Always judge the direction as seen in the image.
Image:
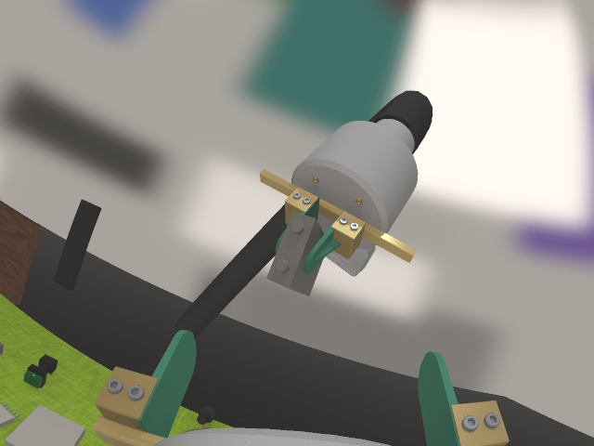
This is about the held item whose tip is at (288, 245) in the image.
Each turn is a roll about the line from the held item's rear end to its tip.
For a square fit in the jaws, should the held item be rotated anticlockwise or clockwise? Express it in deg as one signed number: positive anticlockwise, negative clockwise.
-12
